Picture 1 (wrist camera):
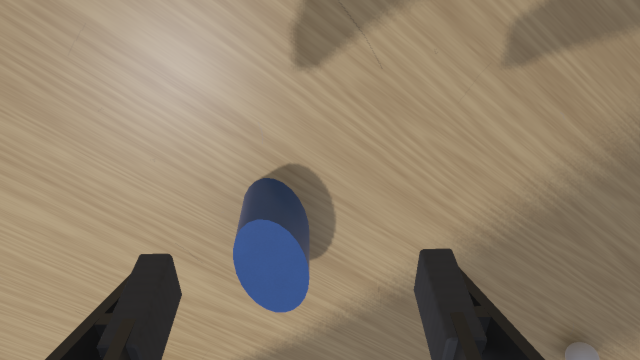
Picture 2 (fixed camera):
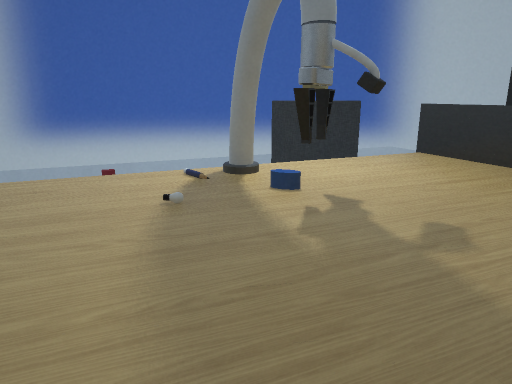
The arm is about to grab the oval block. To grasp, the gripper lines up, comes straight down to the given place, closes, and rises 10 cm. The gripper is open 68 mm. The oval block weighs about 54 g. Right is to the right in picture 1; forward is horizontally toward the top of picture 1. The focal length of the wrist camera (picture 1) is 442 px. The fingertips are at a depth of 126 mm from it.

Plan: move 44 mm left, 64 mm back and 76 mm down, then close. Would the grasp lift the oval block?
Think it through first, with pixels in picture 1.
Open fingertips: (149, 257) and (284, 254)
Their height above the table: 24 mm
Way in: a finger hits the oval block at (284, 279).
Answer: No
